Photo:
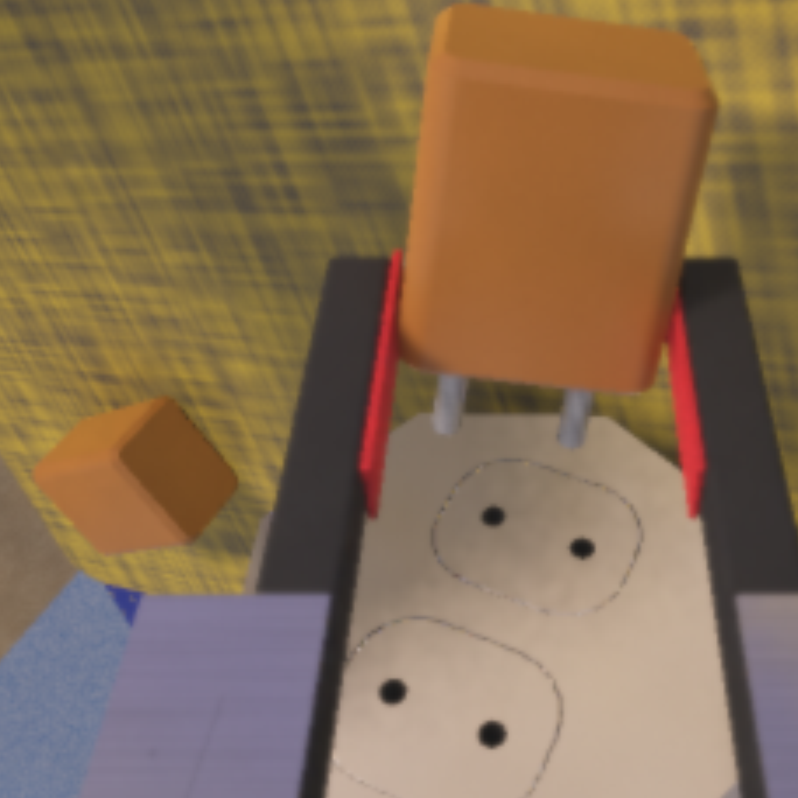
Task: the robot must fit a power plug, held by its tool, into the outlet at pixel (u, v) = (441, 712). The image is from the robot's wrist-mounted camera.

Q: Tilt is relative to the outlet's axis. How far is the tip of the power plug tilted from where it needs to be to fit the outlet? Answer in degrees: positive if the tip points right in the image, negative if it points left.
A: -9°

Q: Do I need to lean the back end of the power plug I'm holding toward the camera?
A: Yes.

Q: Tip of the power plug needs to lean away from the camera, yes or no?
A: Yes

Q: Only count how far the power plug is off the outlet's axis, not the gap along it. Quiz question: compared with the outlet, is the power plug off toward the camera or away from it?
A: Away from it

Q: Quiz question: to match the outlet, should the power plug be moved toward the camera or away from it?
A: Toward it

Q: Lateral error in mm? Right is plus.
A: 13.1 mm

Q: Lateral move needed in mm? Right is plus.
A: -13.1 mm

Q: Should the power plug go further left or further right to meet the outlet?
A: left

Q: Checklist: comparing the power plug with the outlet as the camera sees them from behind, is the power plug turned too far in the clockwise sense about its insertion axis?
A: No

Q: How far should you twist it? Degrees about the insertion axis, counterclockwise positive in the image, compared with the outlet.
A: -24

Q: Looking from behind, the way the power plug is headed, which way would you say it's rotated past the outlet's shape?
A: Counterclockwise.
